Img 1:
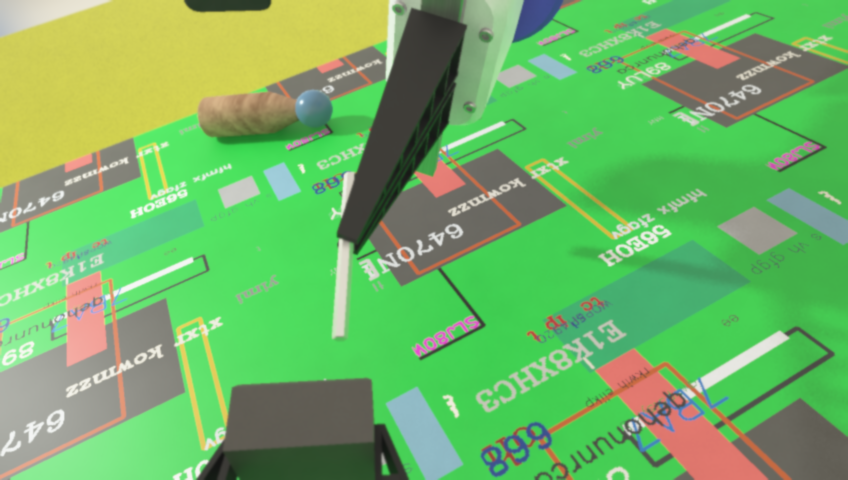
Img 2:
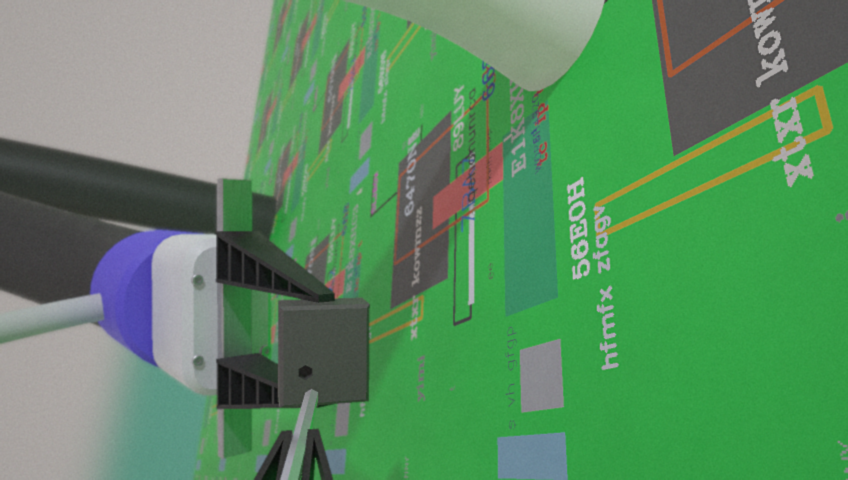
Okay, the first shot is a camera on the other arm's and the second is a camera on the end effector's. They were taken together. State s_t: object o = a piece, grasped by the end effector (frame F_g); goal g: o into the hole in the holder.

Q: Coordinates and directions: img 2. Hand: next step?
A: Swing the piece's tail end 11° right, pivoting on its tip. Turn it 2° clockwise, as seen from its tail end. Move the piece 3 mm closer to the camera. Then guide it straight in.
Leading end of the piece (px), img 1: (339, 339)
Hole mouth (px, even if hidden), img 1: (327, 392)
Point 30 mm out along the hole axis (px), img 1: (329, 291)
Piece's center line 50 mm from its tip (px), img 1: (350, 182)
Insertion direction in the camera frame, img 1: [0.08, 0.76, -0.64]
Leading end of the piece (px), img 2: (311, 395)
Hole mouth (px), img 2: (305, 372)
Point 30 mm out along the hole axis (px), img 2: (314, 401)
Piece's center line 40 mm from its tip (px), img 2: (295, 461)
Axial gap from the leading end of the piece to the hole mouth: 15 mm
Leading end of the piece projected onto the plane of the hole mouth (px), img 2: (307, 381)
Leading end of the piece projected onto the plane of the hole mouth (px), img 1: (339, 393)
